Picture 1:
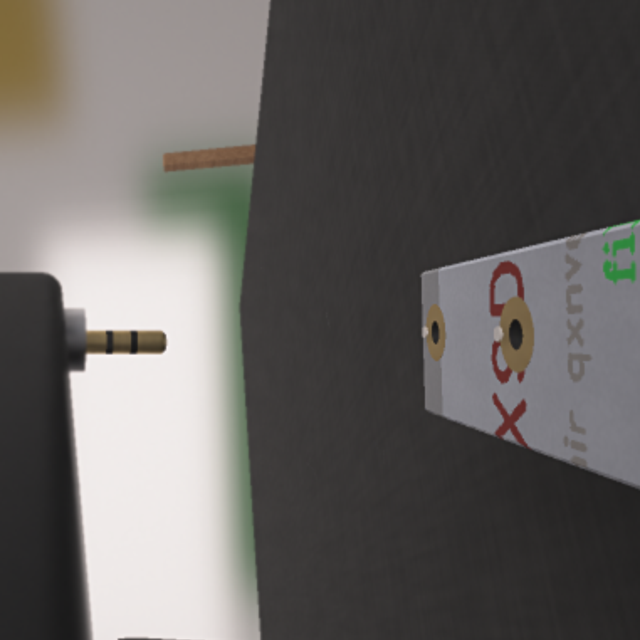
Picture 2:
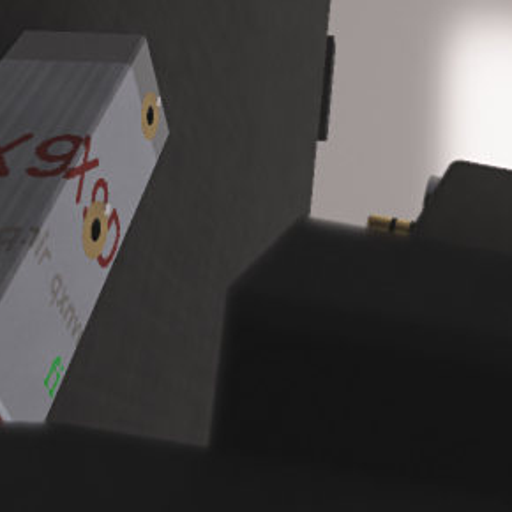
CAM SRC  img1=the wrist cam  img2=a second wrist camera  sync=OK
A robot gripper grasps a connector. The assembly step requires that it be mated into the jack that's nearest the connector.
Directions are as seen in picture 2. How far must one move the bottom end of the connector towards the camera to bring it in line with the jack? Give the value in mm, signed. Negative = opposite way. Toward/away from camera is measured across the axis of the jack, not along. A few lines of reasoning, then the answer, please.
Picture 2: tip at (367, 222), jack at (95, 229)
Picture 1: tip at (165, 342), jack at (516, 334)
Let g be the gap along the axis, d the offset away from picture 2's camera, and s the offset downward in picture 2
s ≈ -0.8 mm
In picture 2 it looks 41.9 mm out along the axis: 0.93 g + 0.36 d = 41.9
In picture 1 it looks -0.7 mm across the axis (down is positive): -0.75 d - 0.66 s = -0.7
Solving: g = 44.4 mm, d = 1.6 mm
Final answer: 1.6
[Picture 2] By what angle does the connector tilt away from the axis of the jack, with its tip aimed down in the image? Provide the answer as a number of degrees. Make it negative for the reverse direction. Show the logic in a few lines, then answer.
Tip at (367, 222)
10 mm back along its center line: (422, 232)
If it were straight, that would be at (423, 222)
The difference has a component of 10.5 px down in the image
At about 5.49 px/mm, that's 10.5 / 5.49 = 1.9 mm
Its rear end leans asin(1.9 / 10) = 11° that way, so its tip points up in the image
Final answer: -11
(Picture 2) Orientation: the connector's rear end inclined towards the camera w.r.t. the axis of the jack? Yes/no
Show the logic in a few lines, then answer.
If it were straight, the connector would be seen about 86° from end-on
It's seen about 80° from end-on
Its rear end leans 86 - 80 = 6° towards the camera, so its tip points away from the camera
Final answer: yes
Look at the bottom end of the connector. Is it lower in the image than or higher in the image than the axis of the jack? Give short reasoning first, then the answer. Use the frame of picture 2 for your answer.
Tip at (367, 222), jack at (95, 229)
Gap along the axis ≈ 44.3 mm
Pushed straight in, it lands at (100, 225)
Its miss has a component of 4.7 px up in the image
Scale that way ≈ 6.01 px/mm
Offset = 4.7 / 6.01 = 0.8 mm
Final answer: higher
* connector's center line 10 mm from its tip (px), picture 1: (96, 342)
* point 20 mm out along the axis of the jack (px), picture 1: (347, 340)
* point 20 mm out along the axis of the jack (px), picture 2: (223, 228)
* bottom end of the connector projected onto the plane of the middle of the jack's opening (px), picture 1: (510, 329)
